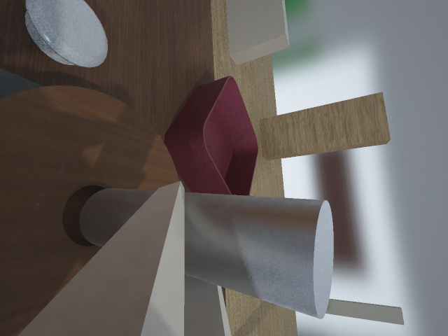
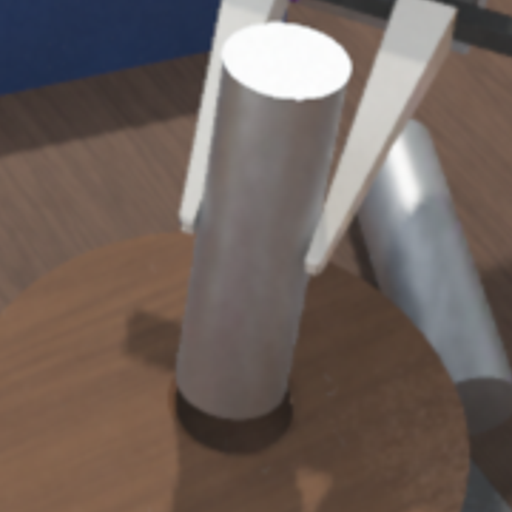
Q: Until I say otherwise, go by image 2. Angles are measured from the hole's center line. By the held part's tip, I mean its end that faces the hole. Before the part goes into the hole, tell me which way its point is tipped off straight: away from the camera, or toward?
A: Toward

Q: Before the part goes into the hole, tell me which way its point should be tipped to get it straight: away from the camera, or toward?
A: Away

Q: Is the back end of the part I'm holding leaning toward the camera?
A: No.

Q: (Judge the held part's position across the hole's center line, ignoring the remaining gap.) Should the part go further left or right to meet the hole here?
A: right
